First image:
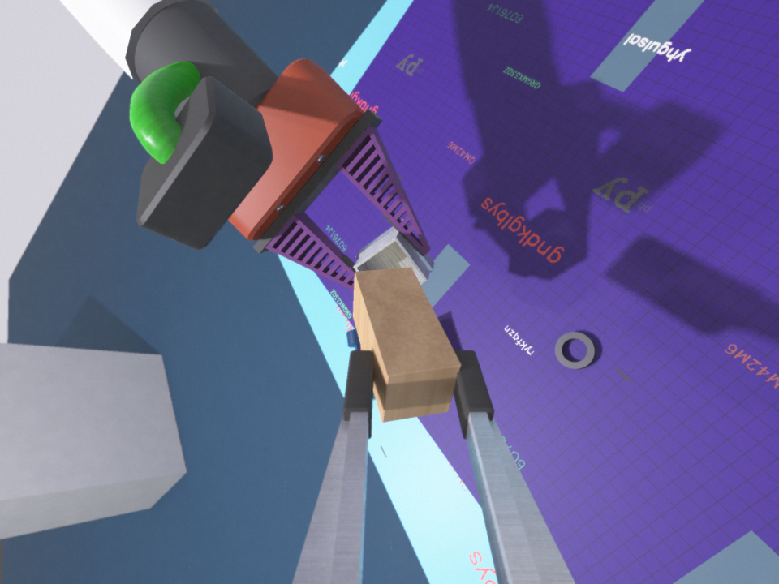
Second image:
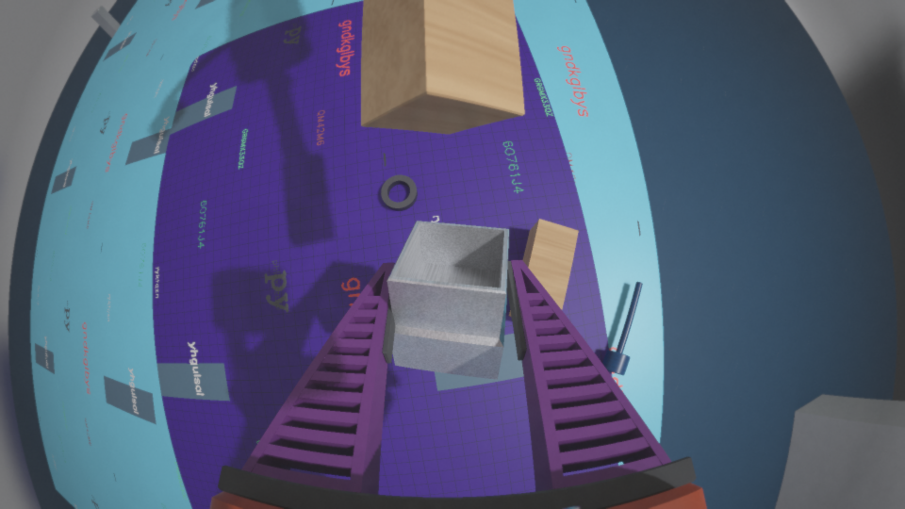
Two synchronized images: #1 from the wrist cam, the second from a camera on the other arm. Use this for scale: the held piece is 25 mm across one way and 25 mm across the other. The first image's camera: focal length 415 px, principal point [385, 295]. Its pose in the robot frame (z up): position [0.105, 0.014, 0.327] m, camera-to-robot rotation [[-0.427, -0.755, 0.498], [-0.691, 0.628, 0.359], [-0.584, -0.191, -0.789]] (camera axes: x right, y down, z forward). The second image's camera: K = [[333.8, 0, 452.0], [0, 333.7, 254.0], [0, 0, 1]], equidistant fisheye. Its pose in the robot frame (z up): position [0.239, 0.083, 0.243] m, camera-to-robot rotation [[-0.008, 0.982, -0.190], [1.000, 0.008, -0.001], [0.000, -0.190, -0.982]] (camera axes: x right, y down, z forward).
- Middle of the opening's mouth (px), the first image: [390, 274]
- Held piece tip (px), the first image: [381, 292]
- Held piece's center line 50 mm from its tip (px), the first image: [413, 377]
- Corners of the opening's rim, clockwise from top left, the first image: [356, 267], [395, 240], [424, 280], [385, 305]
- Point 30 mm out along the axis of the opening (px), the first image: [382, 295]
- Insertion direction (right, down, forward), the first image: [0.14, -0.38, 0.92]
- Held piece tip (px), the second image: [440, 118]
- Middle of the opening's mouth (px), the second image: [454, 251]
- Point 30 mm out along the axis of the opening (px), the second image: [455, 141]
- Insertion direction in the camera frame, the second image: [-0.01, 0.81, 0.59]
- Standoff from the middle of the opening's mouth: 36 mm
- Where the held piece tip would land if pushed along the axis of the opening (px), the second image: [442, 256]
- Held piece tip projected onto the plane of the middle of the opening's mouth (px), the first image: [391, 266]

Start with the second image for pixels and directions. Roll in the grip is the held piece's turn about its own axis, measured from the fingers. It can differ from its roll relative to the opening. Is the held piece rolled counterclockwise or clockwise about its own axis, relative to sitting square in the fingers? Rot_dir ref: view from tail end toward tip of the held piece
Clockwise

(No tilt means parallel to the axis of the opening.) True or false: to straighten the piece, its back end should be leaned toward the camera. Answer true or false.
true

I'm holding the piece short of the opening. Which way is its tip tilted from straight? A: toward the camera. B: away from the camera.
A

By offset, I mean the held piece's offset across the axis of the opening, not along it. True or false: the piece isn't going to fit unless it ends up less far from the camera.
False

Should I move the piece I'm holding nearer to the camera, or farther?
I should move it farther.

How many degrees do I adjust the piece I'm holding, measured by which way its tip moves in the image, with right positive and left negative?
-2°

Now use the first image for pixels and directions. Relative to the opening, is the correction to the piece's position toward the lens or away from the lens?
Away from the lens
